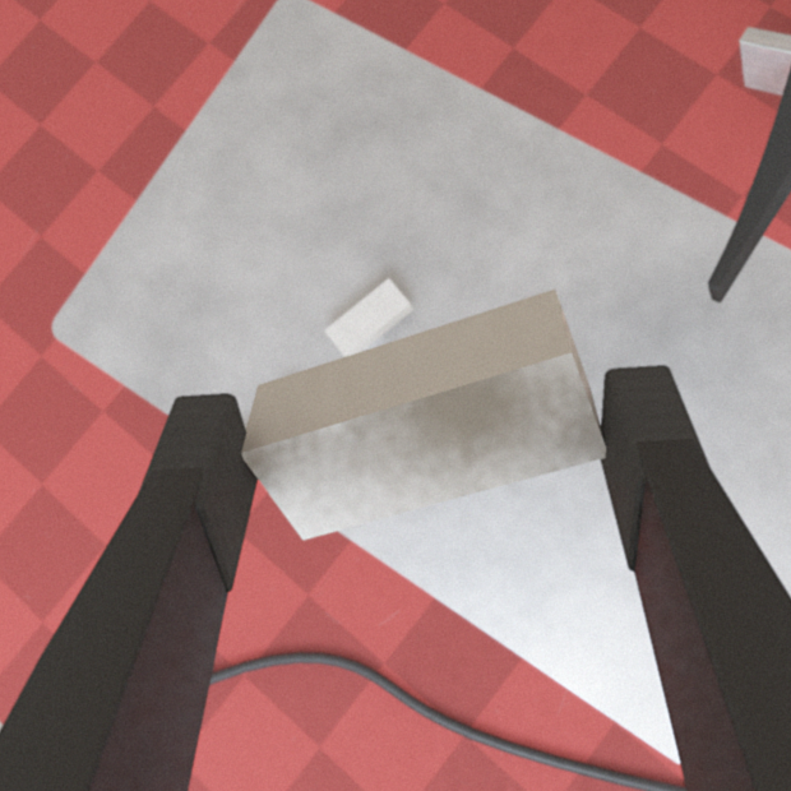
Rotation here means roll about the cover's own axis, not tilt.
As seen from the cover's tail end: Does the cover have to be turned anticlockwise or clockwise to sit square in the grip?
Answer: clockwise
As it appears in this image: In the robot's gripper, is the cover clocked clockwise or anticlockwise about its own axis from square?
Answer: anticlockwise
